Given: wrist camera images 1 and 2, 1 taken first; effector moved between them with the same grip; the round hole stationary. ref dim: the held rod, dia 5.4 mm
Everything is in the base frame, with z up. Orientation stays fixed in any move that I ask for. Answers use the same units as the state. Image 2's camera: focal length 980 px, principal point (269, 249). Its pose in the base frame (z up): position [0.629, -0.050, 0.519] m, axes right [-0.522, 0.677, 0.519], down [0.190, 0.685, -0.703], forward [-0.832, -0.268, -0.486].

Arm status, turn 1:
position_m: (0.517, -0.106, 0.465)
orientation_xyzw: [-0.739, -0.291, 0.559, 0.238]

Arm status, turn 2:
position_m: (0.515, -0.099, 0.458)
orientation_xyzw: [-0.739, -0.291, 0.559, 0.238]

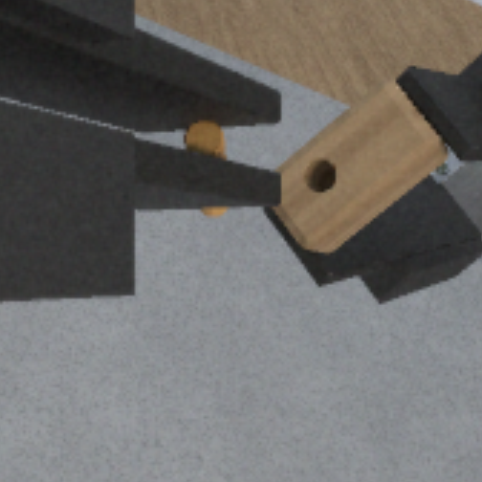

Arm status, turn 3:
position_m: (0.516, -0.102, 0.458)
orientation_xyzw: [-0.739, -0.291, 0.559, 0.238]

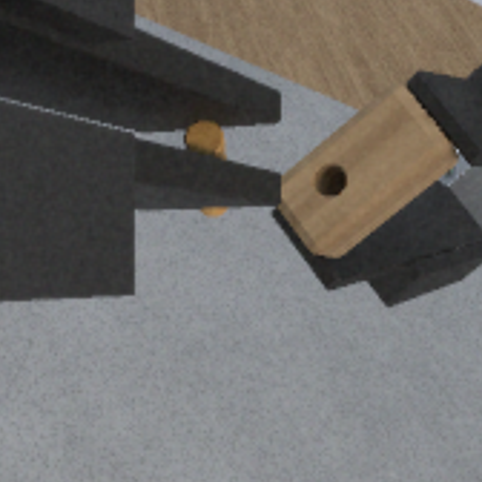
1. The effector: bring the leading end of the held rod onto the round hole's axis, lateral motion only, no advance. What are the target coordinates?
(0.512, -0.101, 0.469)
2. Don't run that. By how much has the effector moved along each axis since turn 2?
(0.001, -0.003, 0.000)
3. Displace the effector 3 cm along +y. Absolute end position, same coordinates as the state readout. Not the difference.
(0.516, -0.072, 0.458)
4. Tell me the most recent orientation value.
[-0.739, -0.291, 0.559, 0.238]
